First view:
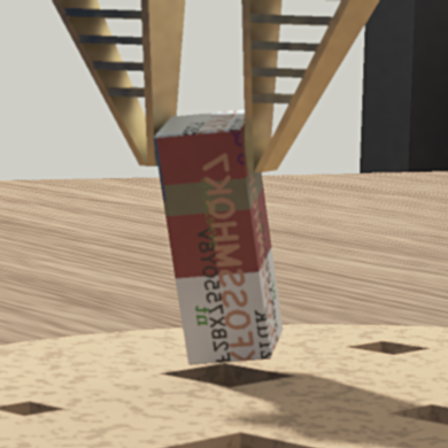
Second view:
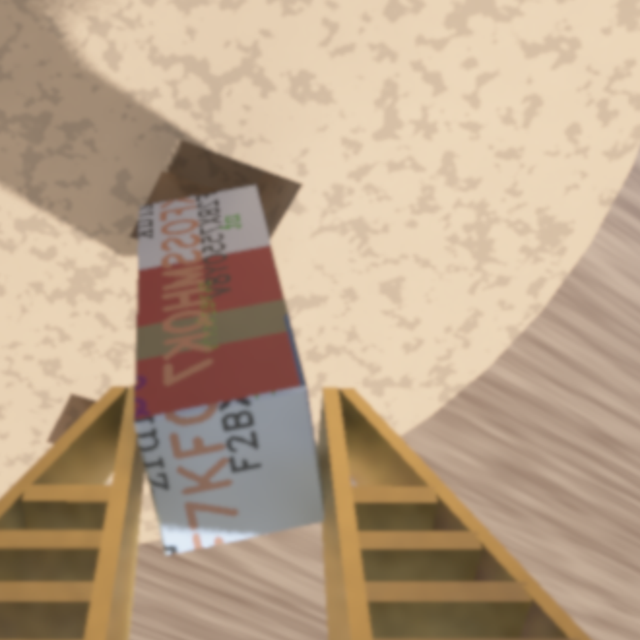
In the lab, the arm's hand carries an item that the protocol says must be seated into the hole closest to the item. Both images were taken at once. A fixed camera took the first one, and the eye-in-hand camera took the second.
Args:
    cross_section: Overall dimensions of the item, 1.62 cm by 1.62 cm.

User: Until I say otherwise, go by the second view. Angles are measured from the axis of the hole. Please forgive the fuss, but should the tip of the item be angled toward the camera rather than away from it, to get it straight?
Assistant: Yes
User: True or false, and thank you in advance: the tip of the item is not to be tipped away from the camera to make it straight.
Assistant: True
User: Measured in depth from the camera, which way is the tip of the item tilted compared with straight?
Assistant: Away from the camera
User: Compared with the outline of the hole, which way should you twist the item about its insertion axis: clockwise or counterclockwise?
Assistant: Twist it clockwise.
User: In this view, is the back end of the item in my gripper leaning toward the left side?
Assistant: No
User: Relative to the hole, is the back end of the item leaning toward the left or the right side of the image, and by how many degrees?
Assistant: Toward the right side, 5 degrees
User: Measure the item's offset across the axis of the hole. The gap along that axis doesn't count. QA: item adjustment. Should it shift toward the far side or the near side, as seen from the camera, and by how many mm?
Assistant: Near side, 2.4 mm
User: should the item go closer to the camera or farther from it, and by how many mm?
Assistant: closer to the camera, 2.4 mm
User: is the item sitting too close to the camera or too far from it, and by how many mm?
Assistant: too far from the camera, 2.4 mm
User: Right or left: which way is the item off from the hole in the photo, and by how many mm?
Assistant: Left, 0.8 mm
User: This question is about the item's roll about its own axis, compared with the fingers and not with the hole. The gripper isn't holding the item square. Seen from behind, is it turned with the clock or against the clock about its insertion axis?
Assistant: It's turned against the clock.
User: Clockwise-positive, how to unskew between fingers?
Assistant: +10°
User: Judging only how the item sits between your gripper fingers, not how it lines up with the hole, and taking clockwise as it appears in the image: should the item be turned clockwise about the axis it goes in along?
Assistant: Yes
